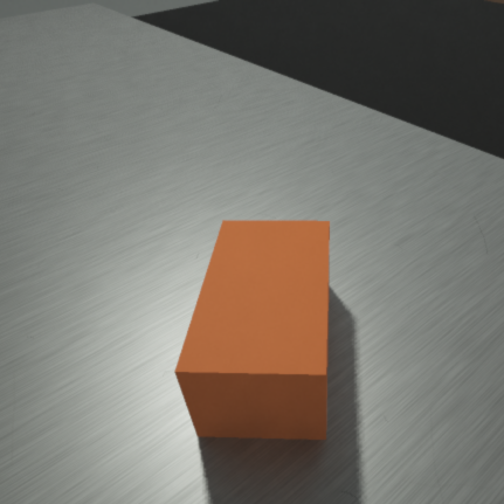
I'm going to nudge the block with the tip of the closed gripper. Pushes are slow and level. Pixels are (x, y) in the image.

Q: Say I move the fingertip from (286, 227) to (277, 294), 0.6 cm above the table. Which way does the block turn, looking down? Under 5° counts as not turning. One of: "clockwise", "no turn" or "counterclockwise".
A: no turn
